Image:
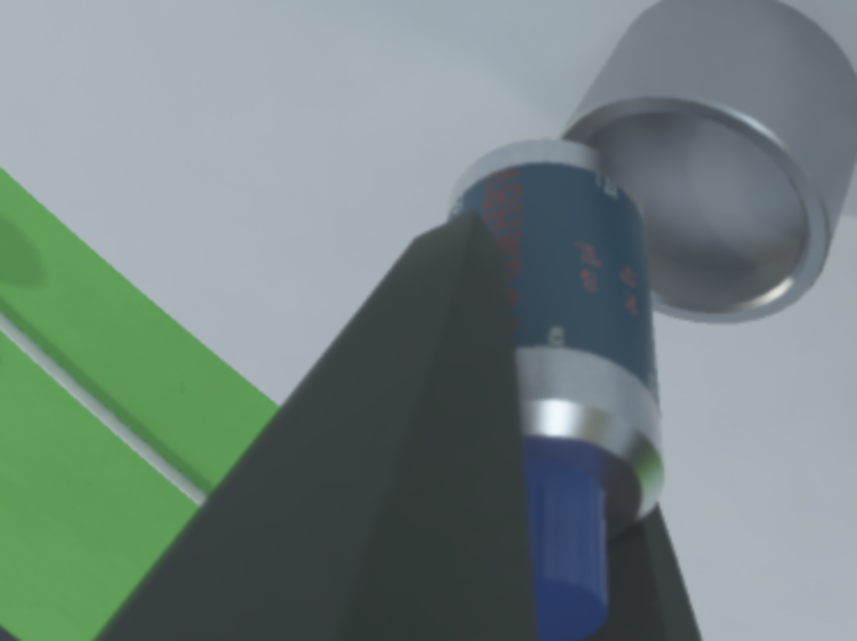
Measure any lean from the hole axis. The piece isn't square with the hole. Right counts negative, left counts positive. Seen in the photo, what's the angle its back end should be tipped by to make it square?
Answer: 19°
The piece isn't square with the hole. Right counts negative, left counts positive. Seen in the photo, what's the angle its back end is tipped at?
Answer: -19°
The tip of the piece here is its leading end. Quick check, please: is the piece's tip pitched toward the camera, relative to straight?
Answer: No
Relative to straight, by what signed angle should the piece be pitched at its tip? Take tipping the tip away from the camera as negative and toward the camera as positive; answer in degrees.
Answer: +10°
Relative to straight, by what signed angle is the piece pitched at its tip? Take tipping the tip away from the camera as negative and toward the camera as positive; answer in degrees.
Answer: -10°
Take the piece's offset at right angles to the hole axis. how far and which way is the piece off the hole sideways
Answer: 14.3 mm left
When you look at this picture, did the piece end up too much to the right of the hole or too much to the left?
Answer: left
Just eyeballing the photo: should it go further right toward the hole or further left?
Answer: It should go further right.
